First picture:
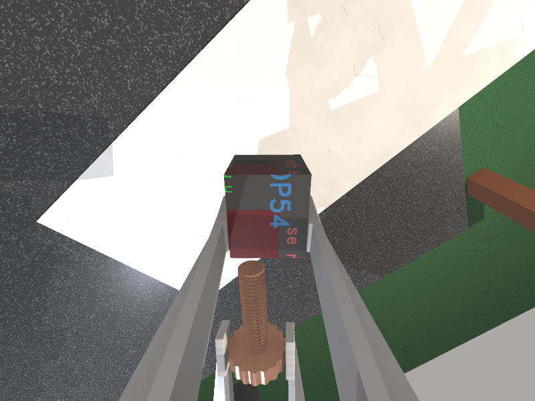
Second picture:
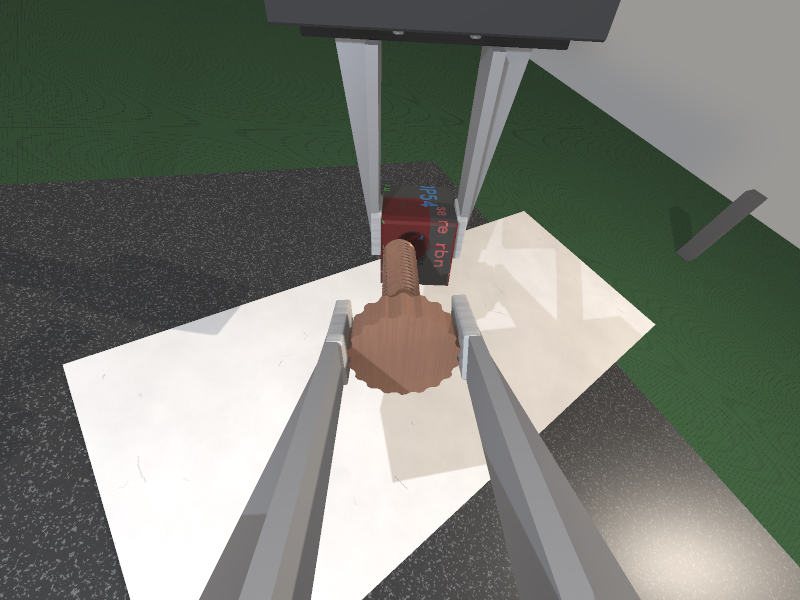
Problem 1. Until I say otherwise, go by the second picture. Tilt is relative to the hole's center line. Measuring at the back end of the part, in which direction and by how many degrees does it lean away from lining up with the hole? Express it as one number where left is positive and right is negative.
-2°
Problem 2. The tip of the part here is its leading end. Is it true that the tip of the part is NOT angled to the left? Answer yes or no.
no
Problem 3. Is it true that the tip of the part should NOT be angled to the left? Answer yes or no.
yes
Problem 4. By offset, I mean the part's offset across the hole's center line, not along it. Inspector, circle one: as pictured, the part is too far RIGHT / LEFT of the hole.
Left
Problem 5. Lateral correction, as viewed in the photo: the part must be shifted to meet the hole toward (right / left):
Right
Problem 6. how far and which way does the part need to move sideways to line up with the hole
8.1 mm right
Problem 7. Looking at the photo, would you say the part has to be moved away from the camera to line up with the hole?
Yes
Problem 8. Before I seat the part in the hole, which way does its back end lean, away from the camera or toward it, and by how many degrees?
Toward the camera, by 3 degrees.
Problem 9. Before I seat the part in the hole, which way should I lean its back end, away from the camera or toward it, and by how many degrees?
Away from the camera, by 3 degrees.
